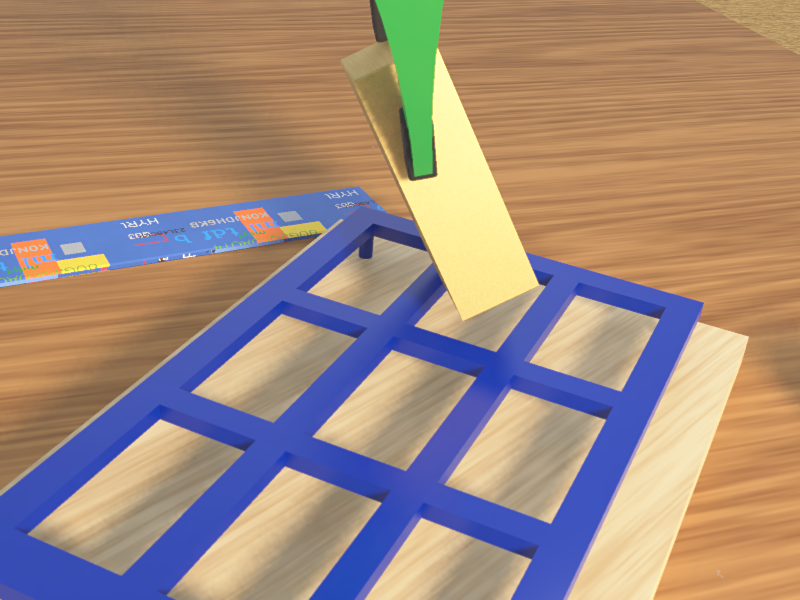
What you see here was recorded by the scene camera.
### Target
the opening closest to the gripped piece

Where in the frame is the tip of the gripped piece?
(484, 279)
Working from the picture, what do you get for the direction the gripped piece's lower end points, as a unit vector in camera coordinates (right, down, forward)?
[0.41, 0.85, 0.34]
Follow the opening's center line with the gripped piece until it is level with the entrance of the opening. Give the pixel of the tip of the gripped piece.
(480, 308)
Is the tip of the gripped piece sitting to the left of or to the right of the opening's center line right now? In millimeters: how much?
left, 0.4 mm
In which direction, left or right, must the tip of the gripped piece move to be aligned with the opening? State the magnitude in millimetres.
right, 0.4 mm
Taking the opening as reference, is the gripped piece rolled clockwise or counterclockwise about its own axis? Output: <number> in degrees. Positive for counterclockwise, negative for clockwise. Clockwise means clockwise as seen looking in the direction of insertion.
34
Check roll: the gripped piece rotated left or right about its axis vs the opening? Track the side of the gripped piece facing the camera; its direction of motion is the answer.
right
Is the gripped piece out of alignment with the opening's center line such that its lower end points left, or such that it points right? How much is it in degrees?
right, 30 degrees
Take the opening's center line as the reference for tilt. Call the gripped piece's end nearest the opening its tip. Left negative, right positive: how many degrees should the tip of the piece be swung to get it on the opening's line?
-30°
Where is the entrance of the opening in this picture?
(483, 298)
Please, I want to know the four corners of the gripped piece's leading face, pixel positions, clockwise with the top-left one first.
(438, 272), (502, 242), (537, 287), (465, 321)
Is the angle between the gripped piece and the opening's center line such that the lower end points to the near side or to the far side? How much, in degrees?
near side, 5 degrees
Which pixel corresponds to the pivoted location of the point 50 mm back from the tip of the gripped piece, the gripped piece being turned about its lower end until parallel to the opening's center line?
(507, 120)
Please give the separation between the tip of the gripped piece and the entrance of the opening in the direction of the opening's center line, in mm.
10.2 mm
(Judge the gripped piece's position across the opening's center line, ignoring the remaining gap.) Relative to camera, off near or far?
Near
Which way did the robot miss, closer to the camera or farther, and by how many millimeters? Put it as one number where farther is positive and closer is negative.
-6.4 mm
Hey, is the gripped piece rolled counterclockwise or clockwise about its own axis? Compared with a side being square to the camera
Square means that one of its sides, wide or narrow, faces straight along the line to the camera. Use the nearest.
counterclockwise
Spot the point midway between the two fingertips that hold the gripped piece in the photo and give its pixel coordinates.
(403, 96)
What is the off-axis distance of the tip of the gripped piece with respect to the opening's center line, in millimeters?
6.4 mm
